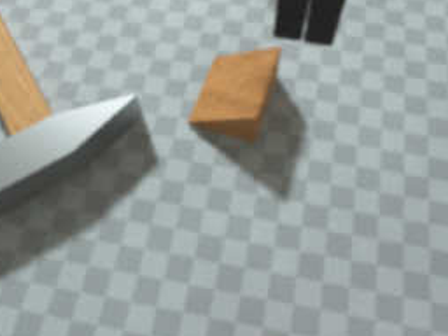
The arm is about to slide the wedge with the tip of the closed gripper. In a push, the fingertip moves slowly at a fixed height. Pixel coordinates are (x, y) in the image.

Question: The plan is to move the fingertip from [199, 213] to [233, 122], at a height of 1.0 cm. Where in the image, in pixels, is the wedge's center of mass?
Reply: [242, 93]

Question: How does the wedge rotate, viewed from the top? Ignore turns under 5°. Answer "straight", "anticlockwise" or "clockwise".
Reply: straight
